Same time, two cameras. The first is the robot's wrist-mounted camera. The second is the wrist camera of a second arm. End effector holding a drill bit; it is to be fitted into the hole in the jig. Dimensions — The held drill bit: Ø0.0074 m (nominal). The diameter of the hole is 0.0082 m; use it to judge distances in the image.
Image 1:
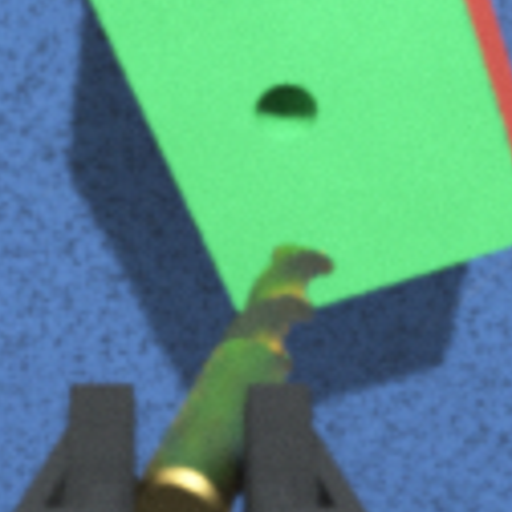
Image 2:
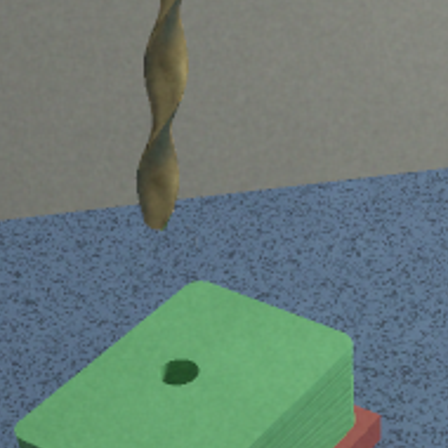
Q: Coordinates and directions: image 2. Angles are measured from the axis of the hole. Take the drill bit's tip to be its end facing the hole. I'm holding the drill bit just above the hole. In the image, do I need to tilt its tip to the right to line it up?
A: Yes
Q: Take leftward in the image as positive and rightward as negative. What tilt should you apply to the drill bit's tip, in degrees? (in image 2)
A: -13.8°
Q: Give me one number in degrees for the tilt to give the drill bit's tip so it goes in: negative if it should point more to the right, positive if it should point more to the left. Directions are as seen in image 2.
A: -13.8°
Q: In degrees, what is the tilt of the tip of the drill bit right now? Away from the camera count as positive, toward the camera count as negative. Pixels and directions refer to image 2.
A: -18.5°
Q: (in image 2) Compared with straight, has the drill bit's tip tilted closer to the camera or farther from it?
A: Closer to the camera.
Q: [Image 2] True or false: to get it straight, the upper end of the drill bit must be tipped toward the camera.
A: True
